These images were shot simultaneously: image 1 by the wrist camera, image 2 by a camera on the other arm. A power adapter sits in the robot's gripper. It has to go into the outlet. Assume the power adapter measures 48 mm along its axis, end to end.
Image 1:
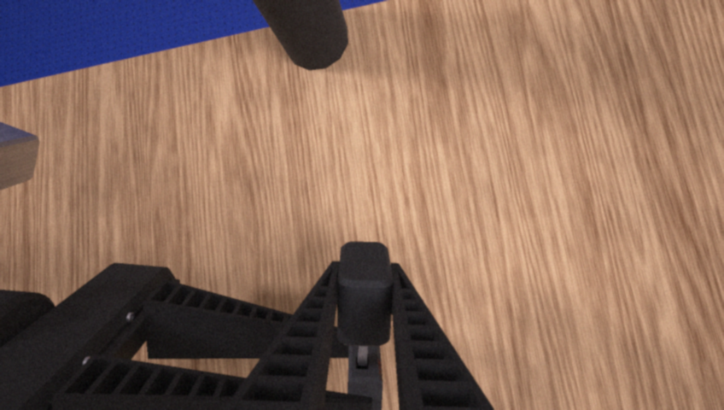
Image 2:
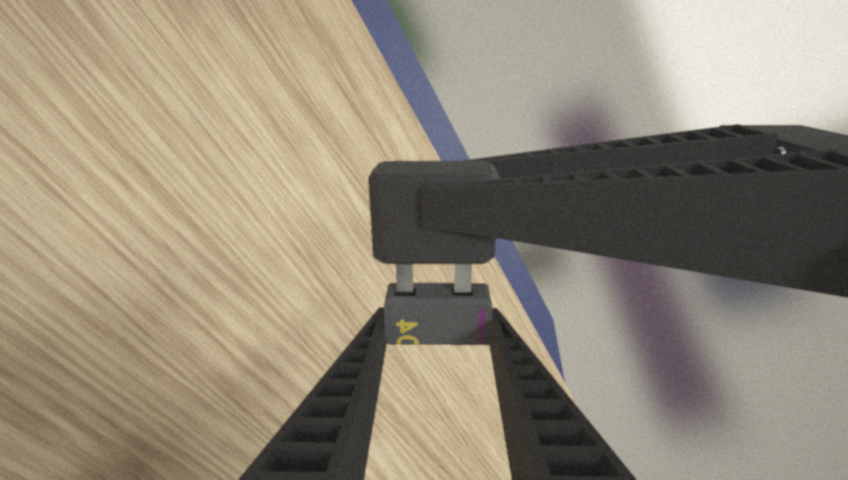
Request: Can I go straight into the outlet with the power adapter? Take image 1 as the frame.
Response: Yes. It's lined up and straight, so guide it straight in.
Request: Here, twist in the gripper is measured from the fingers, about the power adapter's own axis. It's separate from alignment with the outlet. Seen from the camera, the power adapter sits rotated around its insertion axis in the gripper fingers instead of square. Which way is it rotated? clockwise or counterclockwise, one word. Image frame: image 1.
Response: counterclockwise
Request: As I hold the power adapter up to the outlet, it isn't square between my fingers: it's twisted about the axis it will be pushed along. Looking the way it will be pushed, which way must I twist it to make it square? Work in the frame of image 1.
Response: Clockwise
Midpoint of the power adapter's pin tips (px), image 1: (362, 346)
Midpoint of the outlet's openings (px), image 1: (361, 347)
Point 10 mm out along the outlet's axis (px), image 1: (362, 330)
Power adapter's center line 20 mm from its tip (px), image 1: (363, 311)
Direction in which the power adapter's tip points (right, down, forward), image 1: [-0.03, 0.95, 0.31]
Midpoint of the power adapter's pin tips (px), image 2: (433, 290)
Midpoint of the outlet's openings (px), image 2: (433, 291)
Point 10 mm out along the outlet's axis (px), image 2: (433, 268)
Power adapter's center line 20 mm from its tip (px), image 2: (433, 242)
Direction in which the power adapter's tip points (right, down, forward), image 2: [0.01, 0.92, 0.38]
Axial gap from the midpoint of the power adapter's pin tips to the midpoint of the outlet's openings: 0.7 mm
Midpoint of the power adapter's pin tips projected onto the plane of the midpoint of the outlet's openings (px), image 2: (433, 291)
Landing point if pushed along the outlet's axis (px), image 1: (362, 347)
